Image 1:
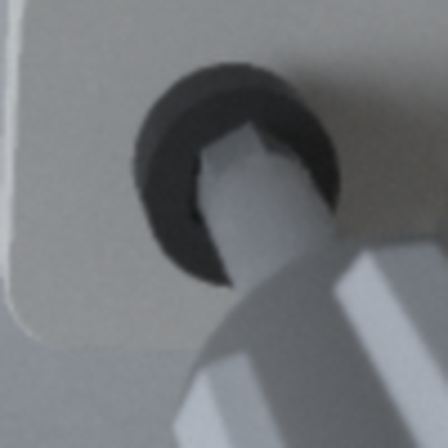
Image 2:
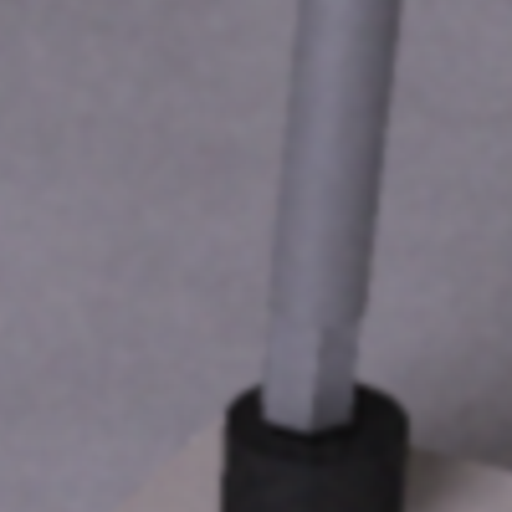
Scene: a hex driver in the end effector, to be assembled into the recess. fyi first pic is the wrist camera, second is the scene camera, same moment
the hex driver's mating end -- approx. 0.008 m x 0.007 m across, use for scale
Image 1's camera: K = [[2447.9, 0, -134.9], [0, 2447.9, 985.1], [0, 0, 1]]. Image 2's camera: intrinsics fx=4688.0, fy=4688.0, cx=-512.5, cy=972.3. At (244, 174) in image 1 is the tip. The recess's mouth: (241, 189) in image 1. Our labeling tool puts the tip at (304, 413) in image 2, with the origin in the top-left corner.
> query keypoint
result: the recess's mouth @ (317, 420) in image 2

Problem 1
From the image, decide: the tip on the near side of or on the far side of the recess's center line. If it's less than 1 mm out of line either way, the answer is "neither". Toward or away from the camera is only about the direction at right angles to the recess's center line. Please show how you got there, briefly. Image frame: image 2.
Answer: Image 2: tip at (304, 413), recess at (317, 420)
Image 1: tip at (244, 174), recess at (241, 189)
Let g be the gap along the axis, d the offset away from image 2's camera, and s the offset to the right in image 2
s ≈ -1.1 mm
In image 2 it looks 0.5 mm out along the axis: 0.88 g + 0.48 d = 0.5
In image 1 it looks 0.7 mm across the axis (right is positive): 0.99 d - 0.16 s = 0.7
Solving: g = 0.3 mm, d = 0.5 mm
Answer: neither
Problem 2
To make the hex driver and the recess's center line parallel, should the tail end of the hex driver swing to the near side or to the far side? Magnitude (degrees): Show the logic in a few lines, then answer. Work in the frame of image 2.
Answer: If it were straight, the hex driver would be seen about 62° from end-on
It's seen about 61° from end-on
Its tail end leans 62 - 61 = 1° to the near side, so its tip points to the far side
Answer: 1 deg to the far side
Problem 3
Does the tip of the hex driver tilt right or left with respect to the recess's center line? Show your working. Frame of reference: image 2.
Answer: Tip at (304, 413)
30 mm back along its center line: (341, 78)
If it were straight, that would be at (326, 77)
The difference has a component of 14.8 px right
At about 12.86 px/mm, that's 14.8 / 12.86 = 1.2 mm
Its tail end leans asin(1.2 / 30) = 2° that way, so its tip points left
Answer: Left
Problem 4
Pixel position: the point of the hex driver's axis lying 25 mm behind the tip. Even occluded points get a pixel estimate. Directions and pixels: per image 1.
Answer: (292, 268)
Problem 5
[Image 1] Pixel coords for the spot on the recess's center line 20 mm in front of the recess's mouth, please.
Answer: (276, 253)
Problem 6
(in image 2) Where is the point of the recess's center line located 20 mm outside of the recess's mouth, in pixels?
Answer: (332, 199)
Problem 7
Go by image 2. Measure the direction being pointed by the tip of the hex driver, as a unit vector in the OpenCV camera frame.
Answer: [0.01, 0.81, 0.59]
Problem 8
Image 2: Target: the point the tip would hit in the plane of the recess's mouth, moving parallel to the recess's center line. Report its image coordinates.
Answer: (304, 416)
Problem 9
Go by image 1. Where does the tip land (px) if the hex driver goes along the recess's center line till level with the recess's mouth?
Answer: (244, 174)
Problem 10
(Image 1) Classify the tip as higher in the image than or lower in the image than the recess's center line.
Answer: Higher
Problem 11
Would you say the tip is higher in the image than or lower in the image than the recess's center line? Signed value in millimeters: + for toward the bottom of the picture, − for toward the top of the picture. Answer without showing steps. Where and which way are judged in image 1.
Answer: -1.2
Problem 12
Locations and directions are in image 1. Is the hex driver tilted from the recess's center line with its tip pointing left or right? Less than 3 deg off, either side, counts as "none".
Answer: none
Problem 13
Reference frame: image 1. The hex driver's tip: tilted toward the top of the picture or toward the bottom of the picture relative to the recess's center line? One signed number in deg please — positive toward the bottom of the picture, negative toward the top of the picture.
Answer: -2
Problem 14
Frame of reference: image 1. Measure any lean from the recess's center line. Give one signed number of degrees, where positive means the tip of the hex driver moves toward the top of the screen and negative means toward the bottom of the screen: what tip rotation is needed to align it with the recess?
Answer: -2
